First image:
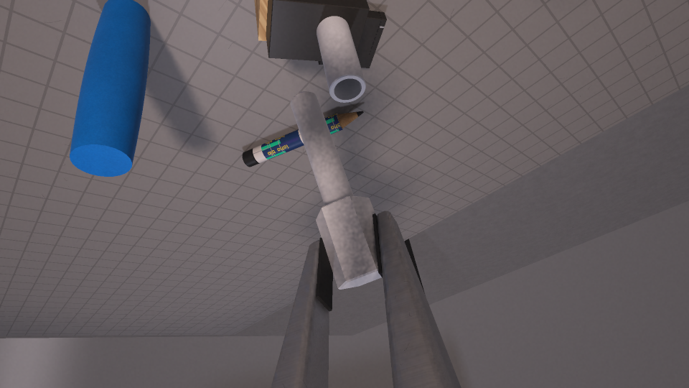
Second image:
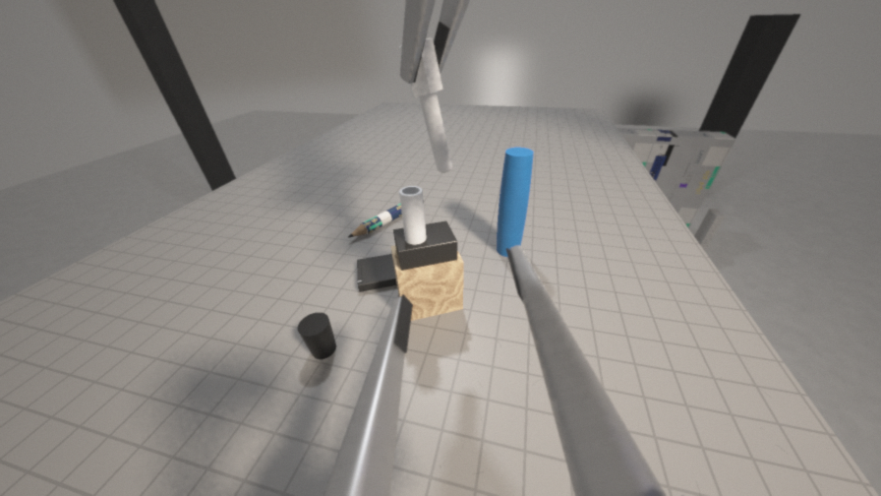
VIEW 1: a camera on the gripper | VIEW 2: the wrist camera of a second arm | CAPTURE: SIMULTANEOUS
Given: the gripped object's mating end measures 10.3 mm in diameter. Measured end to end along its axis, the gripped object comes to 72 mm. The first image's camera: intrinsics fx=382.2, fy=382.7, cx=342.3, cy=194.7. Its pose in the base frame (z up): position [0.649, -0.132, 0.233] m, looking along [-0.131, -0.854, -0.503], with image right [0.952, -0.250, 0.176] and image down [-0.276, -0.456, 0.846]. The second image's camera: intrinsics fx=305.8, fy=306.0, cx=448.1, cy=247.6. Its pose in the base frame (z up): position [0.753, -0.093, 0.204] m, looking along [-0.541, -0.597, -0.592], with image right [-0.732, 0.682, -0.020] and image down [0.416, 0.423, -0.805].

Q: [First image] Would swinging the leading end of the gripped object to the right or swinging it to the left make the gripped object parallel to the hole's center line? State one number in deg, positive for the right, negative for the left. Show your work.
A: Leading end at (302, 97)
50 mm back along its center line: (344, 215)
If it were straight, that would be at (321, 212)
The difference has a component of 20.3 px to the right
At about 3.11 px/mm, that's 20.3 / 3.11 = 6.5 mm
Its rear end leans asin(6.5 / 50) = 7° that way, so its leading end points to the left
Answer: 7
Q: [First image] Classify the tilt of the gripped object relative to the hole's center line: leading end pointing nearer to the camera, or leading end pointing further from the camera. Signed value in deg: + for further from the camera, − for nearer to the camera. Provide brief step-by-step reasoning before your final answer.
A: If it were straight, the gripped object would be seen about 45° from end-on
It's seen about 53° from end-on
Its rear end leans 53 - 45 = 8° further from the camera, so its leading end points nearer to the camera
Answer: -8
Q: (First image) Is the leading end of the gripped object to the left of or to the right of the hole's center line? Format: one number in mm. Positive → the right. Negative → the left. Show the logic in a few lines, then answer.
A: Leading end at (302, 97), hole at (347, 89)
Gap along the axis ≈ 14.3 mm
Pushed straight in, it lands at (297, 71)
Its miss has a component of 44.9 px to the left
Scale that way ≈ 2.42 px/mm
Offset = 44.9 / 2.42 = 18.6 mm
Answer: -18.6
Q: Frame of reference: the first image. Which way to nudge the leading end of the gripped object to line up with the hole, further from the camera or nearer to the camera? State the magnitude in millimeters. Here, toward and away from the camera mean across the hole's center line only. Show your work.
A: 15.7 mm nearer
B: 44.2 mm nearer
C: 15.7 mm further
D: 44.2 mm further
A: The first image: leading end at (302, 97), hole at (347, 89)
The second image: leading end at (445, 171), hole at (410, 190)
Let g be the gap along the axis, d the offset away from the first image's camera, and s the offset to the right in the first image
s ≈ -18.6 mm
In the first image it looks -1.8 mm out along the axis: 0.71 g + 0.71 d + 0.05 s = -1.8
In the second image it looks 10.6 mm out along the axis: 0.9 g + 0.38 d - 0.19 s = 10.6
Solving: g = 14.5 mm, d = -15.7 mm
Answer: C
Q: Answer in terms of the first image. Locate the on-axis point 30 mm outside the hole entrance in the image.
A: (361, 143)
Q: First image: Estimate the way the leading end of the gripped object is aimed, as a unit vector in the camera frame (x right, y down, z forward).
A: [-0.32, -0.88, 0.36]
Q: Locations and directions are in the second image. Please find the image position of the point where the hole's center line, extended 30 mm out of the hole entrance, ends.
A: (406, 147)
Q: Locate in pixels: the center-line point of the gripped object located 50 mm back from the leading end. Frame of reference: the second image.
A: (425, 87)
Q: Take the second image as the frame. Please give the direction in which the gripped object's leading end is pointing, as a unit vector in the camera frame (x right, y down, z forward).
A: [0.22, 0.82, 0.54]
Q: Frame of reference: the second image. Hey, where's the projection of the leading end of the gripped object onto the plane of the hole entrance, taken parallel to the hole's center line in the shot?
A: (445, 191)
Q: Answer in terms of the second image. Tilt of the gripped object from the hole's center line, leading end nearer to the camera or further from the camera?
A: nearer
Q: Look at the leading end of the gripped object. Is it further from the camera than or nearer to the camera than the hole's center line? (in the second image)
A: nearer
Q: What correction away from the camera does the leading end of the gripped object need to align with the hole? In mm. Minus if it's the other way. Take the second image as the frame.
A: 3.9
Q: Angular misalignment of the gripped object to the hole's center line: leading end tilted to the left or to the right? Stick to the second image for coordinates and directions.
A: right
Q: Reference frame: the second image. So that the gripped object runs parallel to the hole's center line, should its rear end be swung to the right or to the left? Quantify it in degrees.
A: right, 11°
